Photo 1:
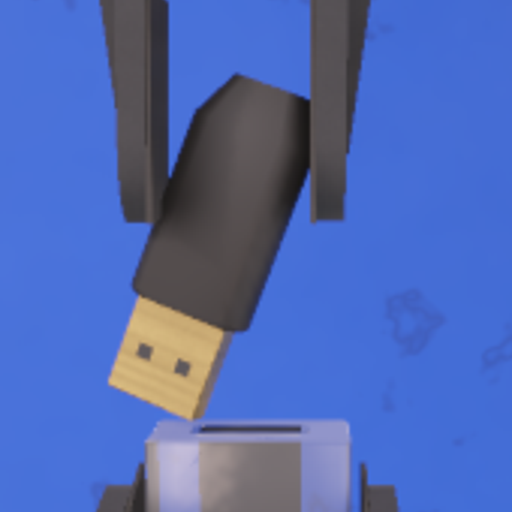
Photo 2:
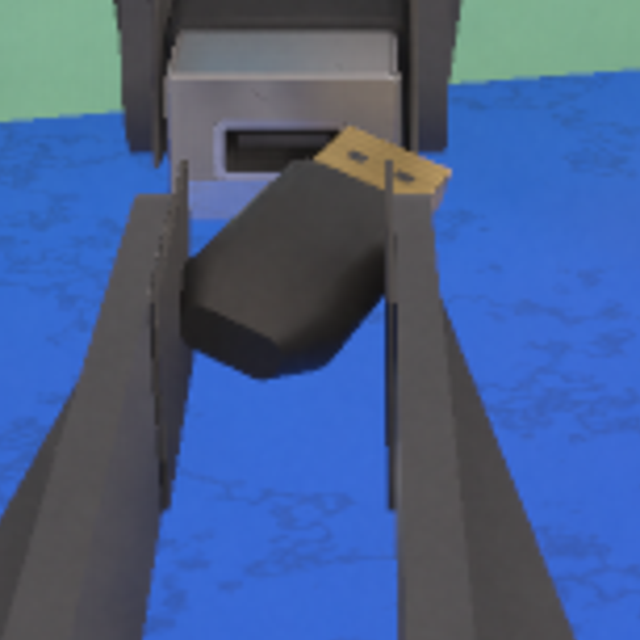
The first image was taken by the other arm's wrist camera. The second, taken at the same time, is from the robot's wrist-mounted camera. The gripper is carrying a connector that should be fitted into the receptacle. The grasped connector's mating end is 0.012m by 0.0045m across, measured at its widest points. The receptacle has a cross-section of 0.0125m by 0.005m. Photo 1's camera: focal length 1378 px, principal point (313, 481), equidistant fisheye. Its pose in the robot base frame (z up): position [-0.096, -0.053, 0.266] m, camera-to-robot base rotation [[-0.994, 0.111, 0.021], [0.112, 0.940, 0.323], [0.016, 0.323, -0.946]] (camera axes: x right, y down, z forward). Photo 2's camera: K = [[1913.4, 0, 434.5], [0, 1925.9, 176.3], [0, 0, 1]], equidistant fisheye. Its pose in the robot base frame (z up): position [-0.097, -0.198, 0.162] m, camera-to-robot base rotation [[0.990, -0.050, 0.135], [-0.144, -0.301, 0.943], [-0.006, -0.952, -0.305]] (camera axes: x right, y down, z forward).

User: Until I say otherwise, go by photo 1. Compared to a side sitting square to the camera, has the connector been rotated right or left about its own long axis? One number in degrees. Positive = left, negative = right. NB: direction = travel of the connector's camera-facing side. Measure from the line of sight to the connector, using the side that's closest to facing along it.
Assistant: 19.0
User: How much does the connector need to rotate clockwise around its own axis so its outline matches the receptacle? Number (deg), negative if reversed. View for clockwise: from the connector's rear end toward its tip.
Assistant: -15.9
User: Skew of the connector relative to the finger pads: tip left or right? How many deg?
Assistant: 20.9° left
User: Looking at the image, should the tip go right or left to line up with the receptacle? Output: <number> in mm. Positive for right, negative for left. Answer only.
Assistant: 11.8
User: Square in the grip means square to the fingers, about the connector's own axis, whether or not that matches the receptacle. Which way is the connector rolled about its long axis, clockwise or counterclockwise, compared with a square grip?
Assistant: Clockwise
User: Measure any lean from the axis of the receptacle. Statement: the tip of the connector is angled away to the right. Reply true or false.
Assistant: false
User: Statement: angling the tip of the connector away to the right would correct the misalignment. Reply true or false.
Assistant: true
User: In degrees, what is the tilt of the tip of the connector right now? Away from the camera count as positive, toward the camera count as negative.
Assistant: +3.4°
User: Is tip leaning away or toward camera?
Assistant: away
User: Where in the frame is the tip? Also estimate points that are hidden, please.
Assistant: (154, 401)
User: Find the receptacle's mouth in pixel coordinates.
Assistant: (250, 429)
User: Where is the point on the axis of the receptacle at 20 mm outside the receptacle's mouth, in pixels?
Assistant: (249, 267)
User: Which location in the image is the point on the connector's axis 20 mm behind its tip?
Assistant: (210, 250)
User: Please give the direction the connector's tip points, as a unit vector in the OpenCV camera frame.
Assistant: [-0.36, 0.91, 0.21]
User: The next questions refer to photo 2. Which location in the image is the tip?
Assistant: (394, 165)
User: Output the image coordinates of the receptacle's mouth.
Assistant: (282, 150)
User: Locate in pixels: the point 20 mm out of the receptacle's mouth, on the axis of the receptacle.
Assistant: (274, 237)
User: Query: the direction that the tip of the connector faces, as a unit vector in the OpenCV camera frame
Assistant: [0.33, -0.37, 0.87]
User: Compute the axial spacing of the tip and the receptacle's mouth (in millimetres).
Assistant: 3.5
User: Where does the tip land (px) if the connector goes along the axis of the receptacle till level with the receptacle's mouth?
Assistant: (394, 150)
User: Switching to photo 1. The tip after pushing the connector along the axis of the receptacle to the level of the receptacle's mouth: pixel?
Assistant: (155, 429)
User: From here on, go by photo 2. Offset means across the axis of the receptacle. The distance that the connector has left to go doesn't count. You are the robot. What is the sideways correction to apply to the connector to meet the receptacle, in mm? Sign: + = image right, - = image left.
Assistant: -11.8 mm
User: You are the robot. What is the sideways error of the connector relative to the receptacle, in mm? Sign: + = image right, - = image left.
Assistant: +11.8 mm
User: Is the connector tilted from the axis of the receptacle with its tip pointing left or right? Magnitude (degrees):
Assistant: 20.9° right
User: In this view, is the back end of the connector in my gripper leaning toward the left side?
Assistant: Yes
